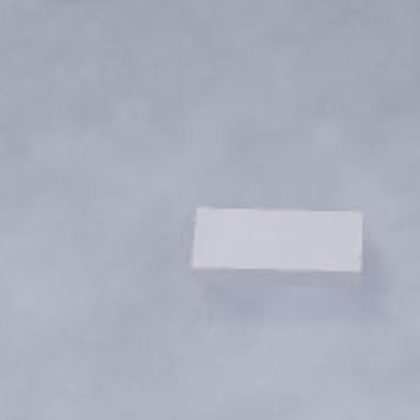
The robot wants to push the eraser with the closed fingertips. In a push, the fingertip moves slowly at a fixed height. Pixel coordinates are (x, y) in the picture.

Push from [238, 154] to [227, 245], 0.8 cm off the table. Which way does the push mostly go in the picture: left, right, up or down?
down

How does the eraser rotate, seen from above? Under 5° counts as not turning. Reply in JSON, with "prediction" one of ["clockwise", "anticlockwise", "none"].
{"prediction": "anticlockwise"}
